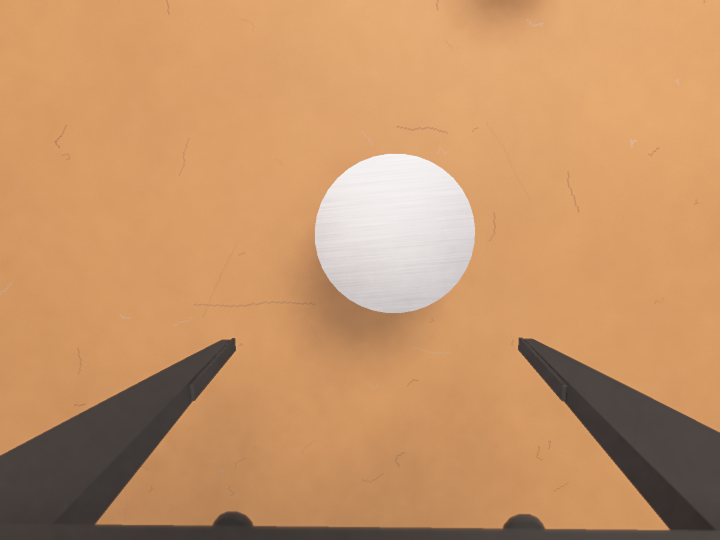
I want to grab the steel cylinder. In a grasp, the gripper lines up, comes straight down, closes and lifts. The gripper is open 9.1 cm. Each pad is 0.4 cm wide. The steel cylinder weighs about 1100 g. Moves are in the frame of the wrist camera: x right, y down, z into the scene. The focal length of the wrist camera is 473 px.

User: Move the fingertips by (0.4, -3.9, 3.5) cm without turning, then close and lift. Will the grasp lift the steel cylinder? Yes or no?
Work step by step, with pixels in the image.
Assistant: Open fingertips: (267, 232) and (497, 230)
Their height above the table: 3.8 cm
Way in: clear.
The fingers overlap it by 2.0 cm from their tips.
Width at the pads: 5.6 cm
Once gripped, the pads press on it head-on.
Weight: about 1100 g
Center of mass: (391, 227), 0.1 cm horizontally from the middle of where it's gripped
The pads can hold that.
Answer: Yes
